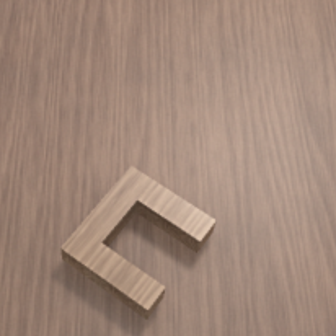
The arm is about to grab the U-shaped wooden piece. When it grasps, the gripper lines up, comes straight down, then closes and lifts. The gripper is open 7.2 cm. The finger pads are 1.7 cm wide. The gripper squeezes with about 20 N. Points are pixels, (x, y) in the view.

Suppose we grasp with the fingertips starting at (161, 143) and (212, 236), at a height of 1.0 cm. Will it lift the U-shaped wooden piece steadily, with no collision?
No
